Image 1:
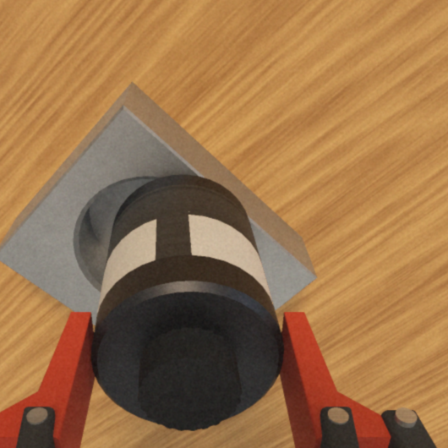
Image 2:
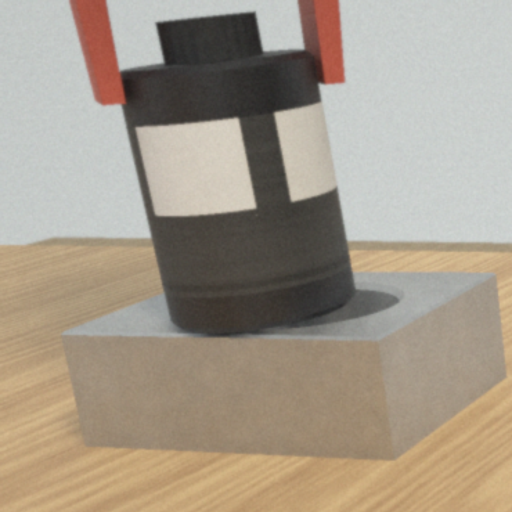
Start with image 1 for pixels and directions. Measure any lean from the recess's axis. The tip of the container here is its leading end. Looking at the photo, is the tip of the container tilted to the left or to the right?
To the left.
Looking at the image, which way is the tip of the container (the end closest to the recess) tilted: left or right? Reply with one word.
left
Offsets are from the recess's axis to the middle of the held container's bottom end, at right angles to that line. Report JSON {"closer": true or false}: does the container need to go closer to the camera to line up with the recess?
{"closer": false}
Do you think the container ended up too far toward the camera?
Yes
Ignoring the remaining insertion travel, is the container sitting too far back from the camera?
No.
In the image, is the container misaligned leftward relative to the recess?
No
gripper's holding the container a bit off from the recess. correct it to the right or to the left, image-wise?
to the left
